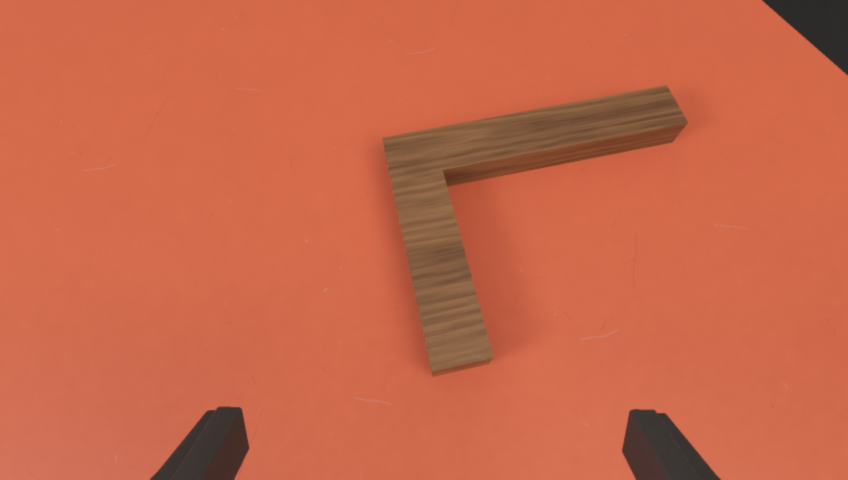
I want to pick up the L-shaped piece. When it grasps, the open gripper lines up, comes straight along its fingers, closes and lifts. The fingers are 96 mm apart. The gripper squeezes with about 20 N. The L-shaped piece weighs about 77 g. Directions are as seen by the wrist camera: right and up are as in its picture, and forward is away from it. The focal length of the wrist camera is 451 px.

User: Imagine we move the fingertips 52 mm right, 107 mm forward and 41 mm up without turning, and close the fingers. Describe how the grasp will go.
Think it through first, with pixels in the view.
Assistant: Open fingertips: (437, 254) and (633, 254)
Their height above the table: 11 mm
Way in: a finger hits the L-shaped piece at (425, 281).
Answer: A finger hits the L-shaped piece on the way in.

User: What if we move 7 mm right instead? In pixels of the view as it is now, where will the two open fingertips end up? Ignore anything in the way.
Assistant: (275, 428) and (654, 431)

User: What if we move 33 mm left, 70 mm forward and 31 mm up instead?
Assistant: (232, 281) and (466, 281)

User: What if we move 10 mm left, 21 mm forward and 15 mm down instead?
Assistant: (241, 446) and (560, 449)
